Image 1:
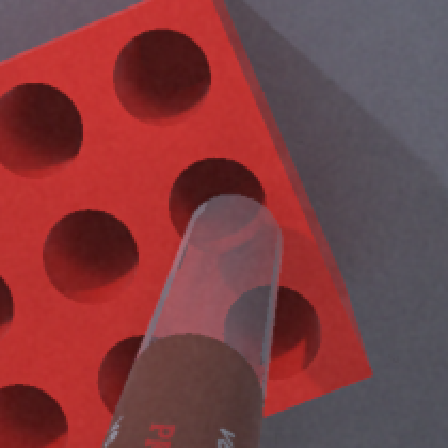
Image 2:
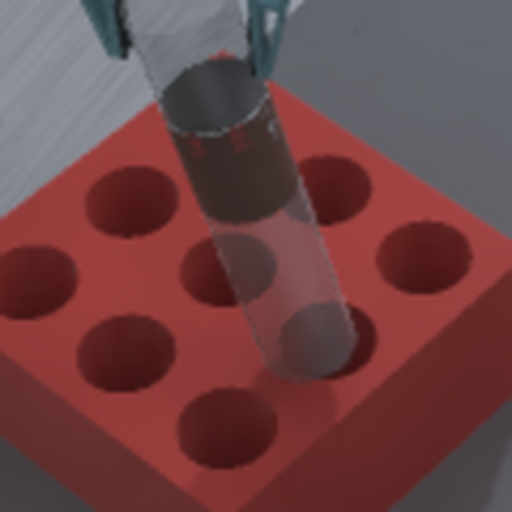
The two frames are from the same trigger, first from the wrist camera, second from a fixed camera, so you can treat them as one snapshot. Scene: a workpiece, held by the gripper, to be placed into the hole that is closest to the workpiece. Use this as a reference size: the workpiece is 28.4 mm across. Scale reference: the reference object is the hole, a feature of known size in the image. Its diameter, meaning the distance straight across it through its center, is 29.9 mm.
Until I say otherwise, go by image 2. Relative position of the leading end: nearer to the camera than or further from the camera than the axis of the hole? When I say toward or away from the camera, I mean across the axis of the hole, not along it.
nearer
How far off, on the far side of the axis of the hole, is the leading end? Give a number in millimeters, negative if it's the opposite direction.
-7.0
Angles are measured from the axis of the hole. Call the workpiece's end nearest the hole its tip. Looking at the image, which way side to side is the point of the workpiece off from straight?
Right
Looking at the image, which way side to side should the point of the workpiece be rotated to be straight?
Left
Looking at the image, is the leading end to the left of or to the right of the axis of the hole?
left
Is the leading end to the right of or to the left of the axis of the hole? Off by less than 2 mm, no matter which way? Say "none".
left
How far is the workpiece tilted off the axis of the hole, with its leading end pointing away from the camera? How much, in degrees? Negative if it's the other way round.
-5
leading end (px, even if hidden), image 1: (234, 238)
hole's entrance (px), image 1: (217, 205)
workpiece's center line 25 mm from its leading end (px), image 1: (222, 286)
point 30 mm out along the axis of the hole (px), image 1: (213, 246)
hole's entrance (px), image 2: (328, 340)
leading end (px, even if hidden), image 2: (309, 347)
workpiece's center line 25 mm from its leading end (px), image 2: (287, 289)
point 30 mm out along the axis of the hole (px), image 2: (317, 275)
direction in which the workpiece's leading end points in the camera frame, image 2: [0.13, 0.57, 0.81]
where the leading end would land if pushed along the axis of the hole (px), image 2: (312, 361)
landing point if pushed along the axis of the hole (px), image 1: (235, 229)
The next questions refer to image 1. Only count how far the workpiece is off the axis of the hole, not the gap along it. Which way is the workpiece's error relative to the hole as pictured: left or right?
Right
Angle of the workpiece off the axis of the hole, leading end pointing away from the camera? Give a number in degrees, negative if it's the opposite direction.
-6
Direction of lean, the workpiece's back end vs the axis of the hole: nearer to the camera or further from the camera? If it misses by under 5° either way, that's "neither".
further
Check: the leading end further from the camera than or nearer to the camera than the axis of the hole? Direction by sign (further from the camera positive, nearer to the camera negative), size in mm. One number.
7.0
